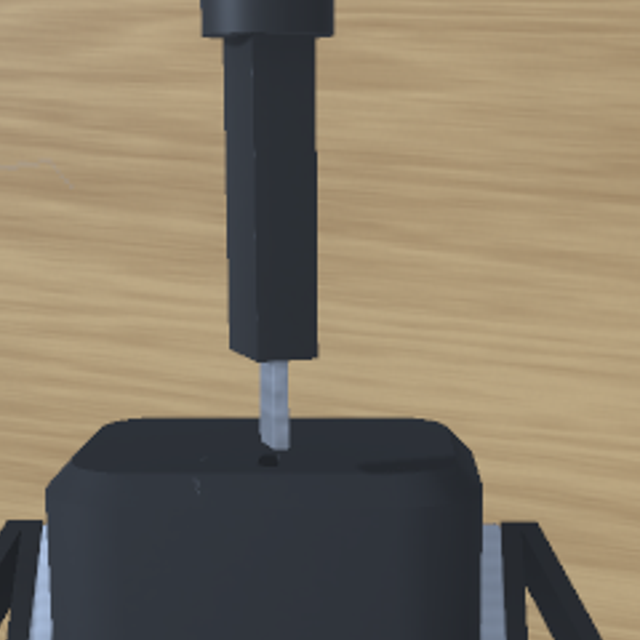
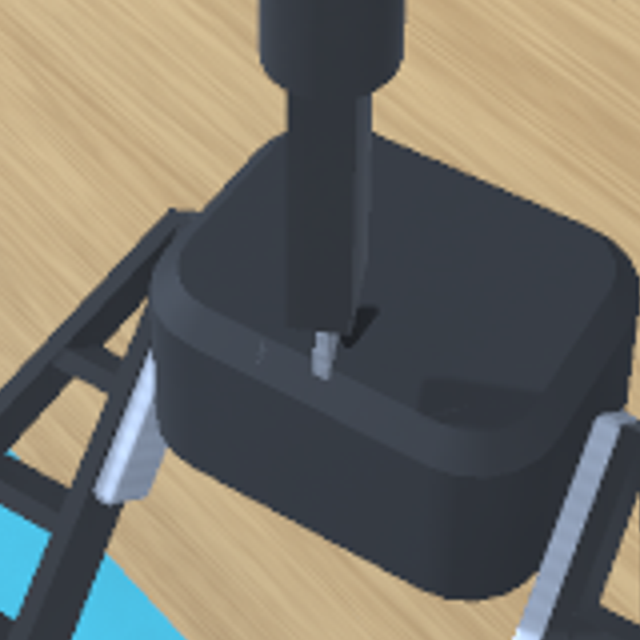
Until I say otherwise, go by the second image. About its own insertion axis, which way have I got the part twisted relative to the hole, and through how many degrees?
Counterclockwise, through 22 degrees.
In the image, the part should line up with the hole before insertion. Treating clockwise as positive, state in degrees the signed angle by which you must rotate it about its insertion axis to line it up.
+22°
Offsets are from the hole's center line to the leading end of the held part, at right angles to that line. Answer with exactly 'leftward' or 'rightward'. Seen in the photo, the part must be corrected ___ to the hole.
rightward
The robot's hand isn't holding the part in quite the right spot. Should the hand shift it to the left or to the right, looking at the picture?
It should shift it to the right.
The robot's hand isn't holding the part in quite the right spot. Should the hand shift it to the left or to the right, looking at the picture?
It should shift it to the right.
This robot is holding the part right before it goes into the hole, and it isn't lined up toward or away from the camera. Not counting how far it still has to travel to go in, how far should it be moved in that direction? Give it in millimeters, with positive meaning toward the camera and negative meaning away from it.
-5 mm
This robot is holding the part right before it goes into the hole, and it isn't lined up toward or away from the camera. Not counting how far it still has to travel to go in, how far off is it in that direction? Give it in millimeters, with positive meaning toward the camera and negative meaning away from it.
+5 mm
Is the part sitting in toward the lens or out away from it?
in
